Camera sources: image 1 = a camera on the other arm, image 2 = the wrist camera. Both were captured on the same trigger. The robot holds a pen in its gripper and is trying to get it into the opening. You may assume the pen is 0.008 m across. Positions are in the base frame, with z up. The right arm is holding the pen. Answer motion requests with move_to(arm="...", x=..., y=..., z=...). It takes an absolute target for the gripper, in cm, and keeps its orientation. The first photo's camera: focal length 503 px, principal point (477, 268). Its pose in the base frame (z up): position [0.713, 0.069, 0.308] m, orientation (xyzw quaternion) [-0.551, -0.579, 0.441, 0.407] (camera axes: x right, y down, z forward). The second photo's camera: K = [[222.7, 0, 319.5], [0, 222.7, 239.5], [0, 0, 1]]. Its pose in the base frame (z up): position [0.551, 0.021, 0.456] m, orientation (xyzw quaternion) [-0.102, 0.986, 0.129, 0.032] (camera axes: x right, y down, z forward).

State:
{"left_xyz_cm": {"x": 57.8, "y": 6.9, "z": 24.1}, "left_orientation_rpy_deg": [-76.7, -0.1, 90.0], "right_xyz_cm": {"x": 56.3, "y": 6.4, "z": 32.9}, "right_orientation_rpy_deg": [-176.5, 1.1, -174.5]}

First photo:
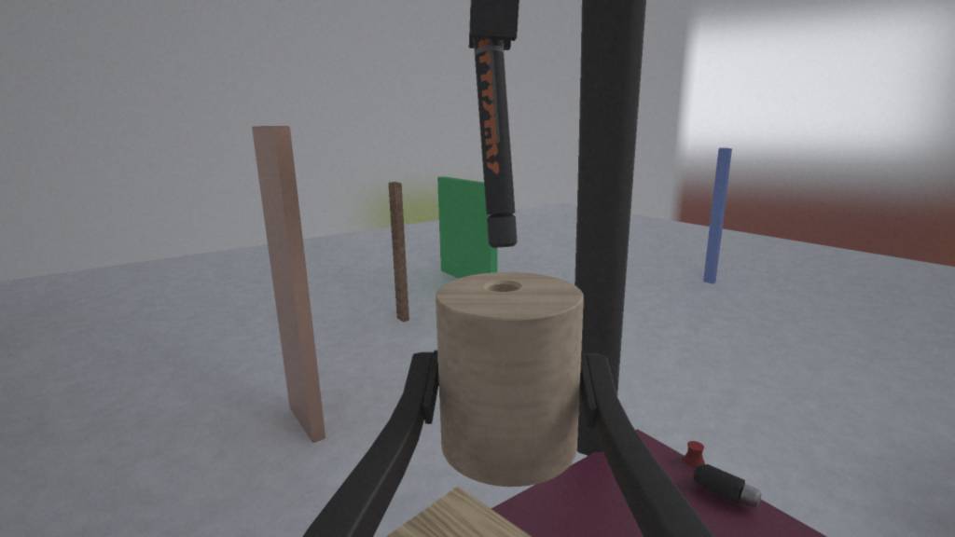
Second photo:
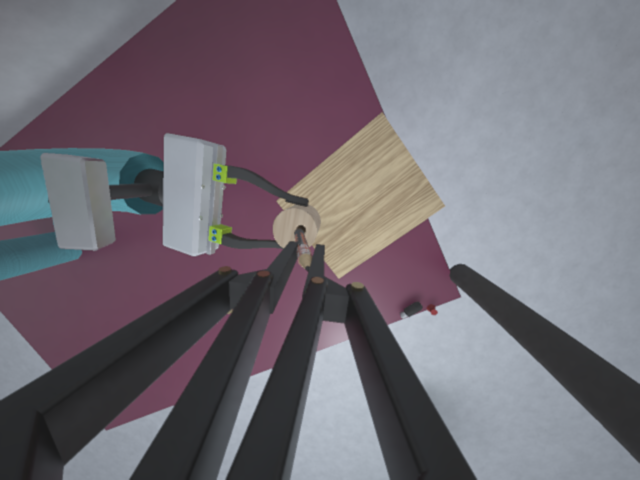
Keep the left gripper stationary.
move_to(arm="left", x=57.8, y=6.9, z=24.1)
